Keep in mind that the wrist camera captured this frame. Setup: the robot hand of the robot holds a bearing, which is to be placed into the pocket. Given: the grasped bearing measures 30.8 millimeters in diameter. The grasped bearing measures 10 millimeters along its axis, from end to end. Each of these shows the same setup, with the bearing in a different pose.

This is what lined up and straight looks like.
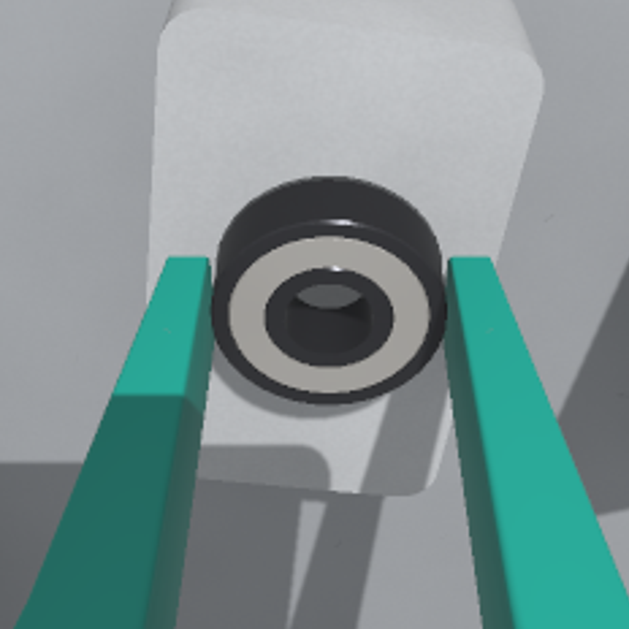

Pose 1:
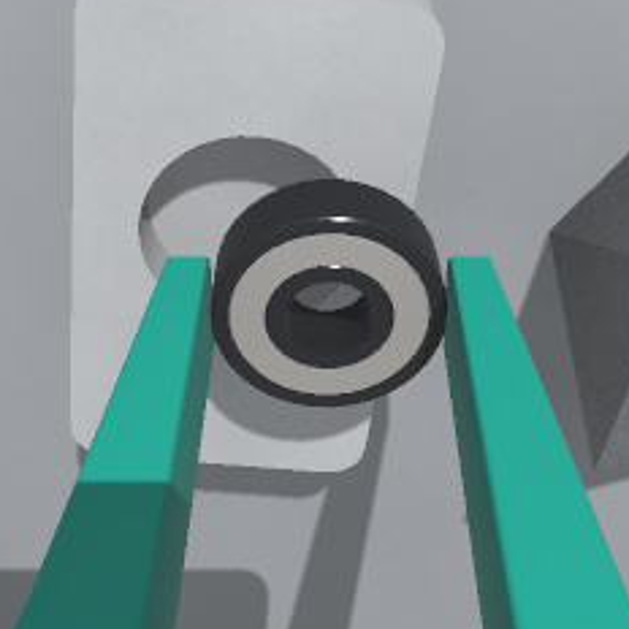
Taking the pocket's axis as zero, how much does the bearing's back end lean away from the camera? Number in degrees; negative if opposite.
2
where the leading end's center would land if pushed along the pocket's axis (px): (325, 249)

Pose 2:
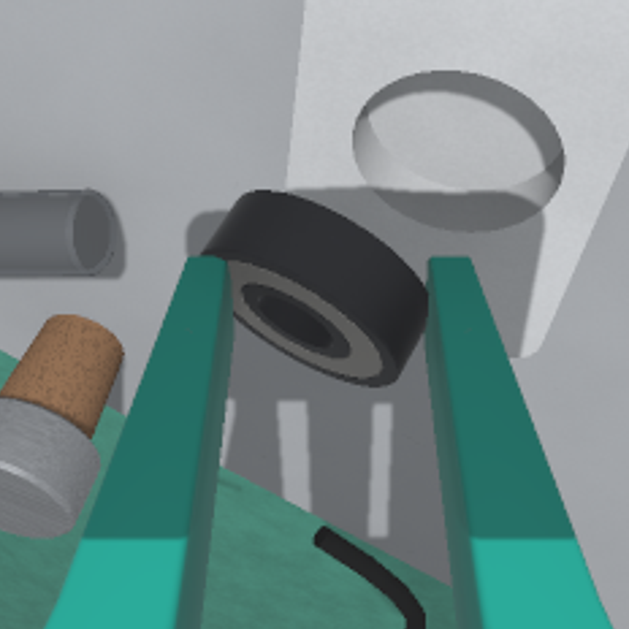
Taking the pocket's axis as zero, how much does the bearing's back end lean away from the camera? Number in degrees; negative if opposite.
17
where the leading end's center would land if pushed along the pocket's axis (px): (367, 153)

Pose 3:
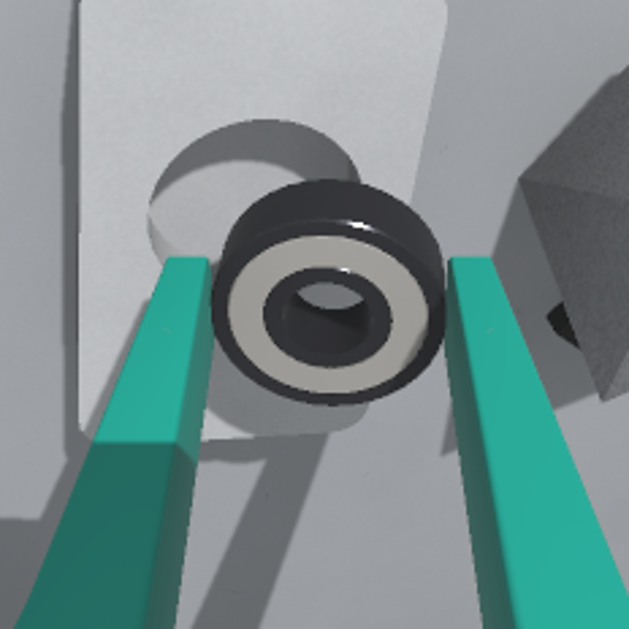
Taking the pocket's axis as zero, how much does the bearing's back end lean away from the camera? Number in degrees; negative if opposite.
-5
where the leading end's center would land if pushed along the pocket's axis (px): (315, 231)
